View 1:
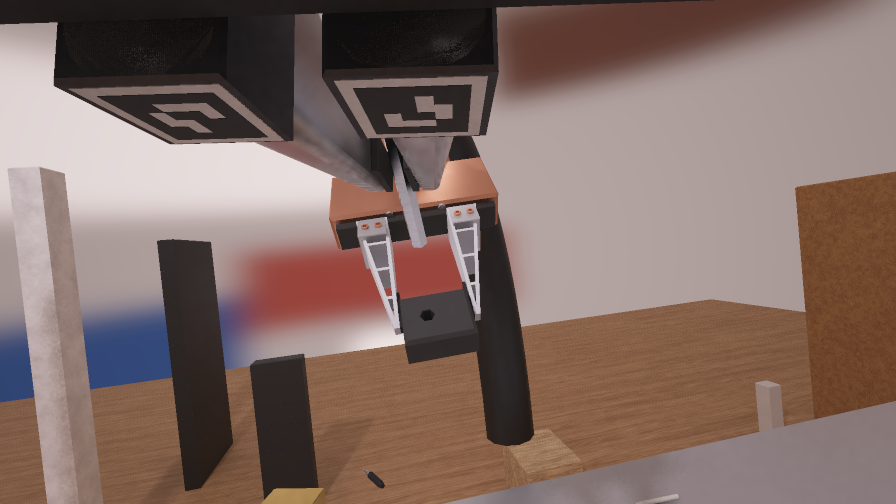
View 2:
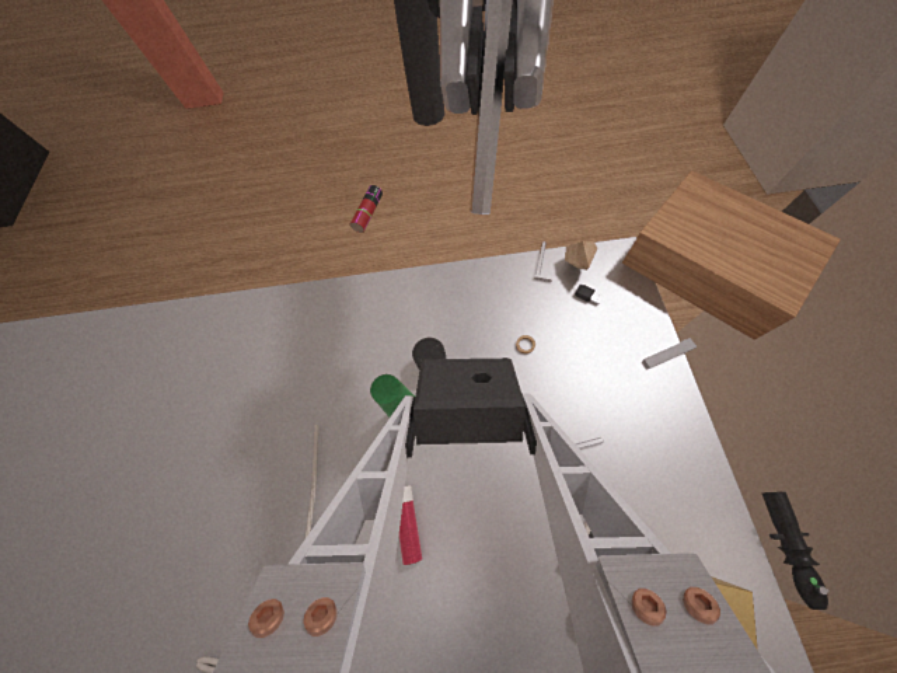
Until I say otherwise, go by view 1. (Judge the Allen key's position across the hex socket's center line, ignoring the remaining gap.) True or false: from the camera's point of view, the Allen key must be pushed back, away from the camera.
True

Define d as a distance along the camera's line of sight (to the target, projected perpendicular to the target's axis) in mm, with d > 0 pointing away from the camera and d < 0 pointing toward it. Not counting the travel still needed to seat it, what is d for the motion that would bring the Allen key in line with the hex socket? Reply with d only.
8.4

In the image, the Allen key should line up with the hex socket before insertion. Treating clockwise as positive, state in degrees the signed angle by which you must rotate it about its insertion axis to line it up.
-21°

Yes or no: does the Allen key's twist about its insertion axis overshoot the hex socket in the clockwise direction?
Yes

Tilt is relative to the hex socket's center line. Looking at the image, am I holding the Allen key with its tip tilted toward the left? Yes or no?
No

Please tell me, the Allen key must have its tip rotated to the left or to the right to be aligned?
To the left.

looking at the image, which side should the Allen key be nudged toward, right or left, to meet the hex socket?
left
